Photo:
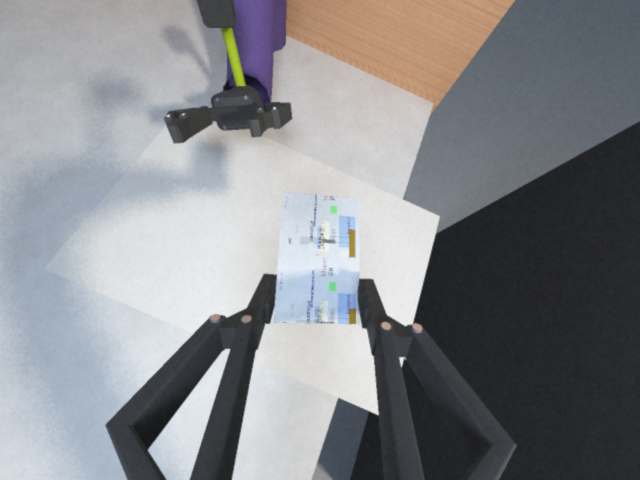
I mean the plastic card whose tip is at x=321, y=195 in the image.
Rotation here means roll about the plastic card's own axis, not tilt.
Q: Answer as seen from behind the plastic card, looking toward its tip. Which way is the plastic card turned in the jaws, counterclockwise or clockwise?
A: clockwise
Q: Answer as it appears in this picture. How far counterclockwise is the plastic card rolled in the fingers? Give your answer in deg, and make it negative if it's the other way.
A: -8
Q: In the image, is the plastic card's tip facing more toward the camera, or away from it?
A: away
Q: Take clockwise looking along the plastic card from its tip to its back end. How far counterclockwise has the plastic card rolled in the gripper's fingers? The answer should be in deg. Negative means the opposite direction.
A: 8
